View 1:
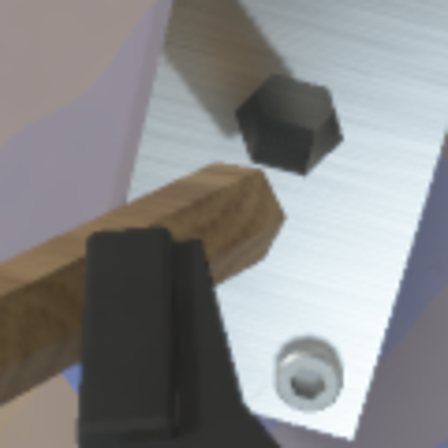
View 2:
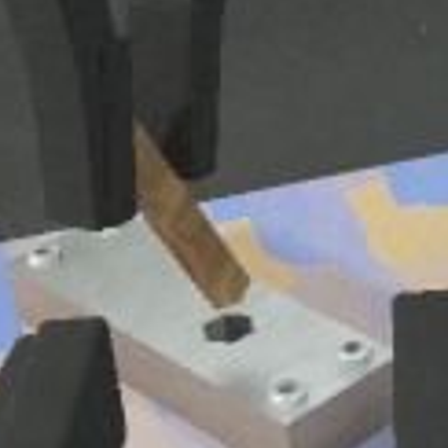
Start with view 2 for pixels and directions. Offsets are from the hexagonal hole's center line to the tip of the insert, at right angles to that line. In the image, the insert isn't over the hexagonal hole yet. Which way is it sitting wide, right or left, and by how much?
Right, 1 mm
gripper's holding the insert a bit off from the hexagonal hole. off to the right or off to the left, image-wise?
to the right
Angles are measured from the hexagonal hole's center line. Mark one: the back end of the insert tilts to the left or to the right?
left
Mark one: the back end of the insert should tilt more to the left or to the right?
right
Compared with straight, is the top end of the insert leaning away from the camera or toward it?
Toward
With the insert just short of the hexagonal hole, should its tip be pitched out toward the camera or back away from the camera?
Out toward the camera
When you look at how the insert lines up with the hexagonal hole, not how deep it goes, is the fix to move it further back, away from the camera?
Yes
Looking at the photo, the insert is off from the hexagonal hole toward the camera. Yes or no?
Yes
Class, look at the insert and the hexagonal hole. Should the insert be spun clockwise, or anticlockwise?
clockwise
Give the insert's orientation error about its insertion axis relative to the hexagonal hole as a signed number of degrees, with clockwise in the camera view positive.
-17°
